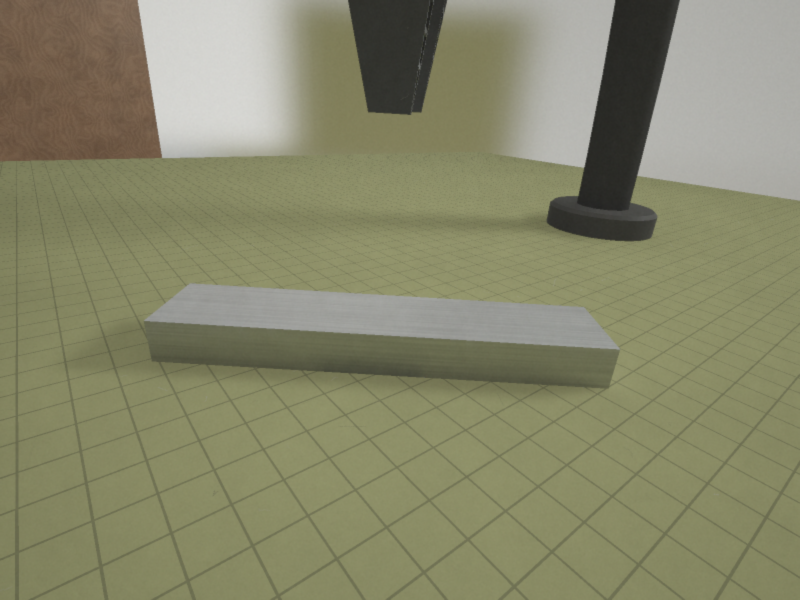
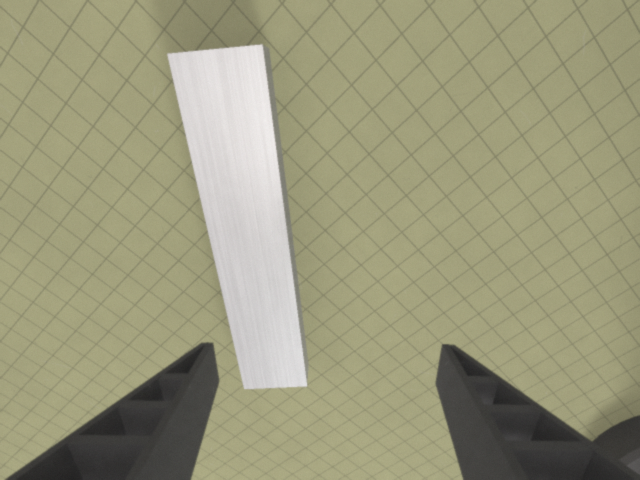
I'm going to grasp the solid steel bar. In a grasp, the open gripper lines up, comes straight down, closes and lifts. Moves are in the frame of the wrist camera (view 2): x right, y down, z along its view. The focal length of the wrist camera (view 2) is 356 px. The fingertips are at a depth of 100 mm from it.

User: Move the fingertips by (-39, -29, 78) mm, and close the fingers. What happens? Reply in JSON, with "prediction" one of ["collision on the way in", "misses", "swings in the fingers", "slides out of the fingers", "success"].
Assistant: {"prediction": "success"}

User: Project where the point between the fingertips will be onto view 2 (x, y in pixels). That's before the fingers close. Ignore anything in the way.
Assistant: (245, 250)

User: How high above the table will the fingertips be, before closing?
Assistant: 7 mm
